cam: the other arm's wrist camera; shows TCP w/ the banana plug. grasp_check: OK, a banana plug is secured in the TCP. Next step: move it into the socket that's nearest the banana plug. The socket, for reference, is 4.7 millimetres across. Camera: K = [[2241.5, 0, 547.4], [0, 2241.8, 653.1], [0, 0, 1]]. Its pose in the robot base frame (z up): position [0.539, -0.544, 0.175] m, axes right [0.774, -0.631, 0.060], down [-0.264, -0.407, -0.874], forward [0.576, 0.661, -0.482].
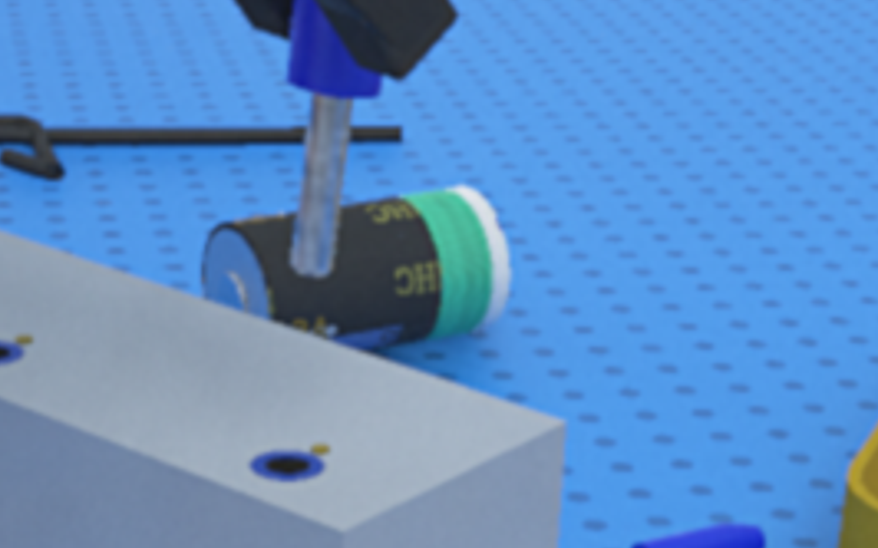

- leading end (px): (311, 271)
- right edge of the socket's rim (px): (310, 466)
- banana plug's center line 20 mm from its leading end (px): (336, 65)
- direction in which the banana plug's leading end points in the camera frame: [-0.16, 0.89, 0.42]
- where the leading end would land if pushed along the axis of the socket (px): (309, 480)
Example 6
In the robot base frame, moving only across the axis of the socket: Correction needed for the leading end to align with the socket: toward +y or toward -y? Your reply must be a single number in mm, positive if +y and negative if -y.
4
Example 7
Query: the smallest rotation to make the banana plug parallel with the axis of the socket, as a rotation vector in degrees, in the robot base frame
[-1, -7, 0]
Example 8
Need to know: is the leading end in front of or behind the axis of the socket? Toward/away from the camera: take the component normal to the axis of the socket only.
in front
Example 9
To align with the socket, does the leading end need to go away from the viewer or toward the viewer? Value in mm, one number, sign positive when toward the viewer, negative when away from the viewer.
-4
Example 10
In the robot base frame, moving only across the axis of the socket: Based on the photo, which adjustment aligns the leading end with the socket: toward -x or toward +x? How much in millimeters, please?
0 mm
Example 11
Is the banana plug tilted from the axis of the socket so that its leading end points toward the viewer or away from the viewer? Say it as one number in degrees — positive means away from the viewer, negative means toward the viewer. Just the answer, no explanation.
-3
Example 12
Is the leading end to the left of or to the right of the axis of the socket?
right
